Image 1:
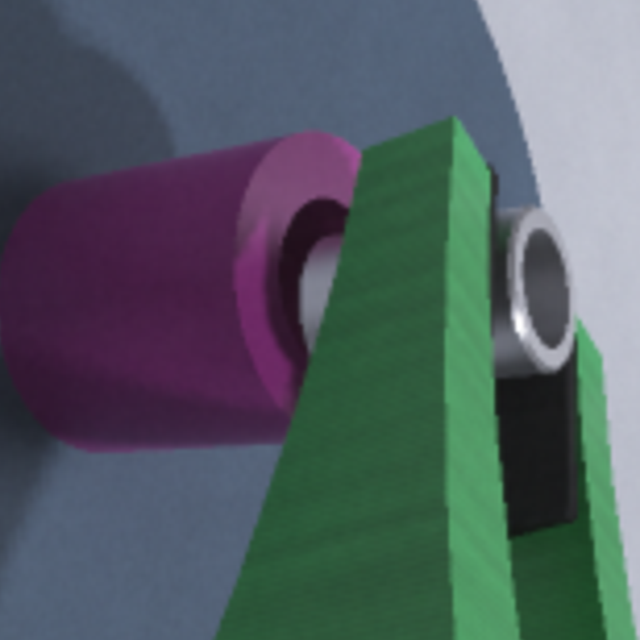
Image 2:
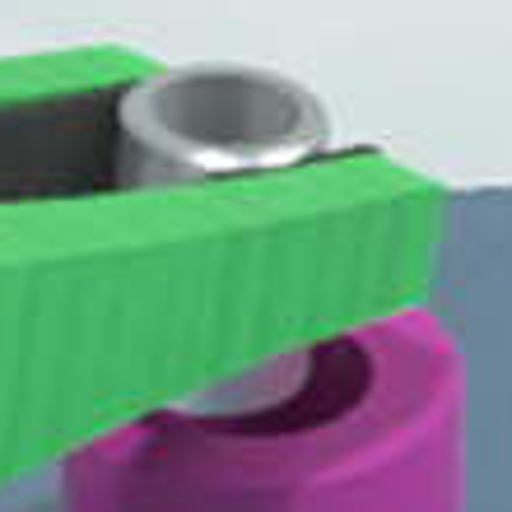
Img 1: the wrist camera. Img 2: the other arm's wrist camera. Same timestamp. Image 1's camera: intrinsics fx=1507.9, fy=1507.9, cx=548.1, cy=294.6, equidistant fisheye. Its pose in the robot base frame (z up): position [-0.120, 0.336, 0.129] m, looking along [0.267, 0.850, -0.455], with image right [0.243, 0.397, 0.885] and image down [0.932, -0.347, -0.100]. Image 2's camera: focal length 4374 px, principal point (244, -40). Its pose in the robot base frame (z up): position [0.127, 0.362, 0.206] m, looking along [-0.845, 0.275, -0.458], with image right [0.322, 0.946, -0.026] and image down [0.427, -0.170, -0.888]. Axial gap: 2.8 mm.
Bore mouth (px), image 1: (332, 284)
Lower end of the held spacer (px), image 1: (342, 314)
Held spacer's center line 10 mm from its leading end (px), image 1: (455, 300)
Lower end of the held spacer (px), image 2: (207, 359)
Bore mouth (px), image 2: (258, 374)
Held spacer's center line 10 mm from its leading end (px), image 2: (217, 219)
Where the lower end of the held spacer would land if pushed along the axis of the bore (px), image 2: (208, 398)
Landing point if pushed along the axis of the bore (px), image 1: (313, 317)

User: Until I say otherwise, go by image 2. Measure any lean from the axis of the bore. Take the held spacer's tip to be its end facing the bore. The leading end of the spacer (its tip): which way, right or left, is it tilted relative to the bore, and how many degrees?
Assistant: Left, 6°

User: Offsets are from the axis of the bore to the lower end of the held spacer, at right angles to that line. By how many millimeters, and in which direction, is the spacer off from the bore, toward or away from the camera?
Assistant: 2.5 mm toward the camera

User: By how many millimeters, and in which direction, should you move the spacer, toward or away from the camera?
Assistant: 2.5 mm away from the camera
